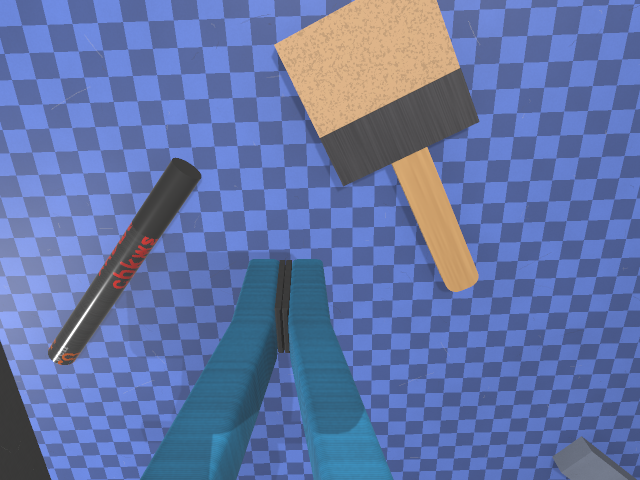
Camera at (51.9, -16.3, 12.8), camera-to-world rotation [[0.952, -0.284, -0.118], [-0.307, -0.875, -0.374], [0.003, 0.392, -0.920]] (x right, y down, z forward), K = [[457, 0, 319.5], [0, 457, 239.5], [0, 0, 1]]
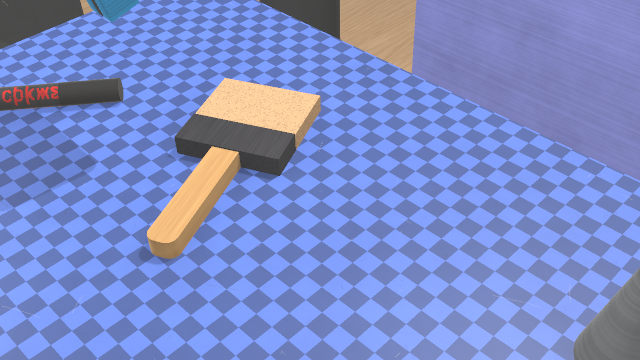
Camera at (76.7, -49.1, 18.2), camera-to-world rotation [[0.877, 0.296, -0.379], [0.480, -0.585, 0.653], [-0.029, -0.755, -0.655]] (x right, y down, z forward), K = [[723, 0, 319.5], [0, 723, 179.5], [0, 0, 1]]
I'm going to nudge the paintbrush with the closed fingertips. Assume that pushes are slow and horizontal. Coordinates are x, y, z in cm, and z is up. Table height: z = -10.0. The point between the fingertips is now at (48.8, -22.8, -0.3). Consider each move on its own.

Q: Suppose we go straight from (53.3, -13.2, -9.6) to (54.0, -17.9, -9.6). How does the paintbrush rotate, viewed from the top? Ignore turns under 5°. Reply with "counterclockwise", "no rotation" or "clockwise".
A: no rotation

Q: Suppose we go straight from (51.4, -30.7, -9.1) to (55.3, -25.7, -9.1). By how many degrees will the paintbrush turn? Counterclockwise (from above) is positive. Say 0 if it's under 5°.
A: 18

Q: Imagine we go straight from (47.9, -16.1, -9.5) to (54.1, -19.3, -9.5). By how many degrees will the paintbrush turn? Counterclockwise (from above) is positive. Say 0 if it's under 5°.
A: -26

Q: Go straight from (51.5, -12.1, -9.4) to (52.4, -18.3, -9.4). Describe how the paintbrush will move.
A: It slides, and turns counterclockwise by about 5° (seen from above).

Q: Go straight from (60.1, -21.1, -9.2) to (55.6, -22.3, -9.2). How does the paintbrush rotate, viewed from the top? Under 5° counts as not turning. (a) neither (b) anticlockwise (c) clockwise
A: c

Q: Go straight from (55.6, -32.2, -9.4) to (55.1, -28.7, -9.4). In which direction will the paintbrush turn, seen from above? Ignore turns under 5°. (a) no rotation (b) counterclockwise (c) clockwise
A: a
